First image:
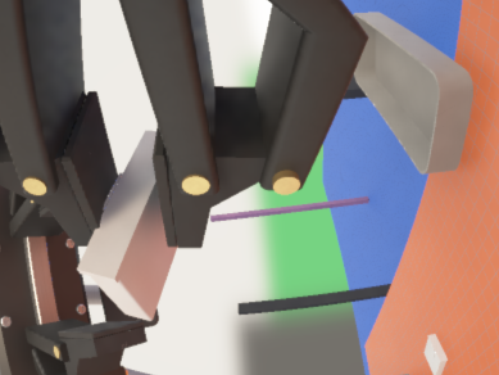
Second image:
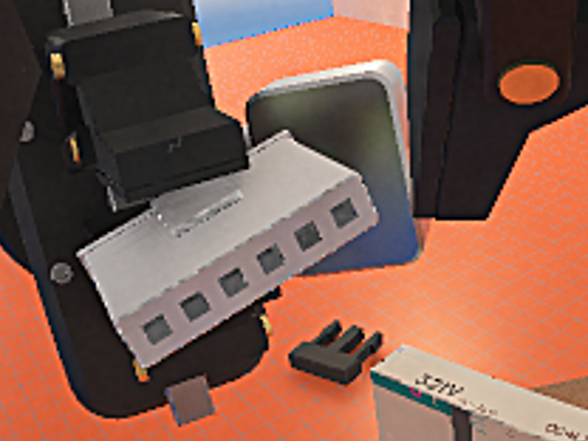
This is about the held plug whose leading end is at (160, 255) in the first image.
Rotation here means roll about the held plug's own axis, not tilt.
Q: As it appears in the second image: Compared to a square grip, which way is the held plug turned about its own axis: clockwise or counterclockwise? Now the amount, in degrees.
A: 15° counterclockwise
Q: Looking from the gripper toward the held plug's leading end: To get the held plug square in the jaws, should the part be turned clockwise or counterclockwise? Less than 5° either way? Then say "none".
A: Counterclockwise
